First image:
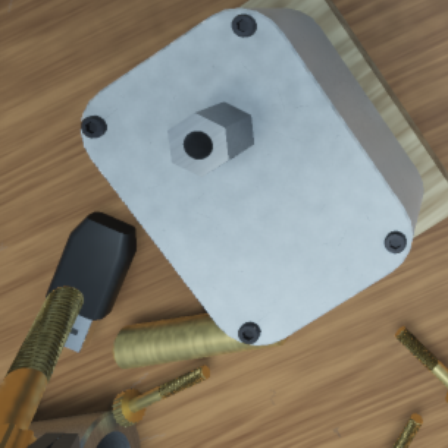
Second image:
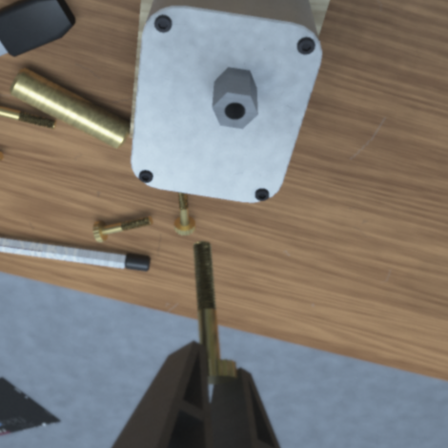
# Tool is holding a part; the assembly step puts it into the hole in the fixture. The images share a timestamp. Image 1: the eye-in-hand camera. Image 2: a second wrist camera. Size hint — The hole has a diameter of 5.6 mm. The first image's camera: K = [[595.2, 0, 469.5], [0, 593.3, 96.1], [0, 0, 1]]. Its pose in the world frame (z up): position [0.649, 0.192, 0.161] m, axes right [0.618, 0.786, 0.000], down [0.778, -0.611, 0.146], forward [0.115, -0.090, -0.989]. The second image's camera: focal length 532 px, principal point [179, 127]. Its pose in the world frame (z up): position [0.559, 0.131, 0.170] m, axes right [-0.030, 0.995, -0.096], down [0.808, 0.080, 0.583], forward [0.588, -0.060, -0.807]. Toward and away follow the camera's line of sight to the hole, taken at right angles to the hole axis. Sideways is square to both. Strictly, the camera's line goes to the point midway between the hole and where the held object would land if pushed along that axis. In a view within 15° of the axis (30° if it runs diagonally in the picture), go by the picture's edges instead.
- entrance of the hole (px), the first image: [198, 145]
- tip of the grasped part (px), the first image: [65, 299]
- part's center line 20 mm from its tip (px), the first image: [2, 429]
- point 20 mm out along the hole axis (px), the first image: [138, 174]
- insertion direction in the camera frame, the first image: [0.00, -0.15, 0.99]
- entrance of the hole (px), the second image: [235, 111]
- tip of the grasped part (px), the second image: [201, 244]
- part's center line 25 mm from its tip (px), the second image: [211, 370]
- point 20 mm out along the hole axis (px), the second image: [234, 158]
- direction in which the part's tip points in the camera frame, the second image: [-0.05, -0.82, 0.57]
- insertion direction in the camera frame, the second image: [0.10, -0.58, 0.81]
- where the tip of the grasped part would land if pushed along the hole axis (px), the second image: [210, 135]
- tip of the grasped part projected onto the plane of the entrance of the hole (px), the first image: [205, 198]
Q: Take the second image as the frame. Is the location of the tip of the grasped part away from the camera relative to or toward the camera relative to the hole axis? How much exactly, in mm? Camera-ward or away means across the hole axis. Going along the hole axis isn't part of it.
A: away, 8.4 mm
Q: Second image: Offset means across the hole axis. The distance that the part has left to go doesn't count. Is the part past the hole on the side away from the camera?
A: Yes
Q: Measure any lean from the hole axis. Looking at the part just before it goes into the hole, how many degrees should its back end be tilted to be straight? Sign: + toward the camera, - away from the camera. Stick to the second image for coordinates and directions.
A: +20°
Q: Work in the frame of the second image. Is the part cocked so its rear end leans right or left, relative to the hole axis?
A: right
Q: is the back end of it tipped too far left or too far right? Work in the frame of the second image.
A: right
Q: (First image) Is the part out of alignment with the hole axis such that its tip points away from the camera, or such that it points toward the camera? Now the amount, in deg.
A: away, 11°
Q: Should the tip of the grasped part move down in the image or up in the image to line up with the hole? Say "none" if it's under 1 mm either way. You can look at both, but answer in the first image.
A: up
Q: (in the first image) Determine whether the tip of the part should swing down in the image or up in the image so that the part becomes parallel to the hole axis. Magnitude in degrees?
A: down, 18°
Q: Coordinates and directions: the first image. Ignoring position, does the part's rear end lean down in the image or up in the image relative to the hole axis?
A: down
